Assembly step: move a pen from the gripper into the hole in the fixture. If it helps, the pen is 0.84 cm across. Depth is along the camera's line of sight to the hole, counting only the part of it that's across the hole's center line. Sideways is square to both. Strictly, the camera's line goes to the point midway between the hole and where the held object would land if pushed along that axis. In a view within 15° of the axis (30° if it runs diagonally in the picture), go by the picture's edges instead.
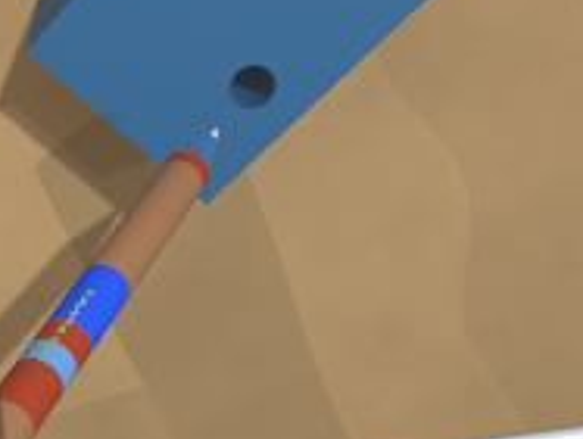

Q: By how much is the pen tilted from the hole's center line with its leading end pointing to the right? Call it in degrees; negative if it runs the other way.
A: 21.5
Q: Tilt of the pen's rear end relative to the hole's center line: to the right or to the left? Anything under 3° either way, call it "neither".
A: Left
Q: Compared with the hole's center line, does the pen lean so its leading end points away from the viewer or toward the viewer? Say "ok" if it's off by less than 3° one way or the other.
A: ok
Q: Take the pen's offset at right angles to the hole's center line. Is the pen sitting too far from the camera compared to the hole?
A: No
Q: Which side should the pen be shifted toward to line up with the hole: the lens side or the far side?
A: the far side
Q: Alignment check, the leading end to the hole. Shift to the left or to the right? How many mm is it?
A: Right, 8.2 mm
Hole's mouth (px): (252, 87)
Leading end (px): (216, 130)
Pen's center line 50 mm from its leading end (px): (120, 264)
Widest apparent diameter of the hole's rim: 48 px
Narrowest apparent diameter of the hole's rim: 42 px
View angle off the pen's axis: 30.5°
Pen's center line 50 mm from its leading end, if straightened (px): (236, 243)
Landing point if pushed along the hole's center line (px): (208, 84)
